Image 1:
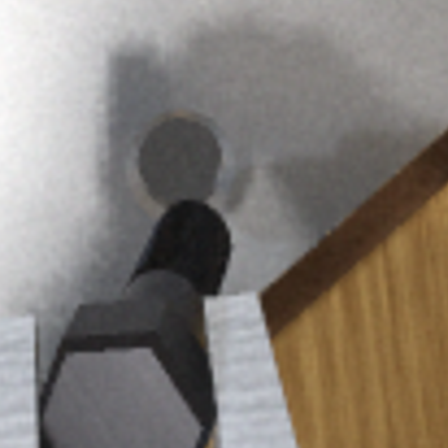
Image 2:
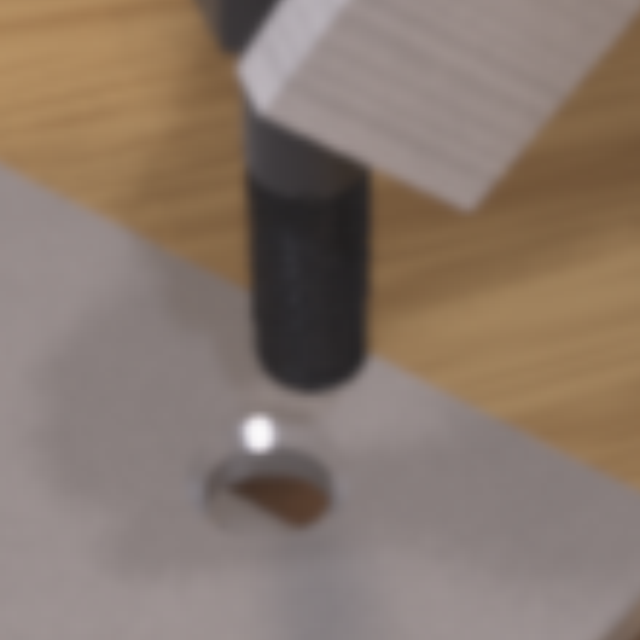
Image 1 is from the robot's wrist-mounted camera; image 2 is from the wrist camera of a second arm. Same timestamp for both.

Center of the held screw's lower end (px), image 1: (193, 240)
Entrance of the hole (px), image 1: (181, 167)
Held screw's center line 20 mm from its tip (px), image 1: (161, 322)
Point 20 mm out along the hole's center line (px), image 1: (195, 240)
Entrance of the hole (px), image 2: (268, 477)
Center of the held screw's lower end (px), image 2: (311, 350)
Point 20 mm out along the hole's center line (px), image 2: (254, 244)
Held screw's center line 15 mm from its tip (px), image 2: (308, 198)
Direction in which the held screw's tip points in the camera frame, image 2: [-0.02, 0.44, 0.90]
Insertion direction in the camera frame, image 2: [0.00, 0.62, 0.79]
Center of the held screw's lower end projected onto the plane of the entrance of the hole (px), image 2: (316, 464)
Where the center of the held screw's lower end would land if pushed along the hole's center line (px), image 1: (186, 203)
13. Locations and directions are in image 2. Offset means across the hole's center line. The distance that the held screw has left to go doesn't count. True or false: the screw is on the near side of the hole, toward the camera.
False
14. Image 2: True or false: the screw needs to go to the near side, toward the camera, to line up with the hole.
True
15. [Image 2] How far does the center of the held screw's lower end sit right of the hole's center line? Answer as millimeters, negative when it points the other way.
3
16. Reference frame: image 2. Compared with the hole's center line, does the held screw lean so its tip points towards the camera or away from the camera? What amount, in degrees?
12° away
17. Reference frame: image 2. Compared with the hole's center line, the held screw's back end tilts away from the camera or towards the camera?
Towards
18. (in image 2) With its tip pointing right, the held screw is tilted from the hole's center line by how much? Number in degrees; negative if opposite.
-1
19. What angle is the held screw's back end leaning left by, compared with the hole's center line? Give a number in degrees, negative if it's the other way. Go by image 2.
-1
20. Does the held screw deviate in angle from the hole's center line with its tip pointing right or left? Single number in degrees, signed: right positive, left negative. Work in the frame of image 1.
12
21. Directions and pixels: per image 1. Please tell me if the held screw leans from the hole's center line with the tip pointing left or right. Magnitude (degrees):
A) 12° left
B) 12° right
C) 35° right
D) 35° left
B
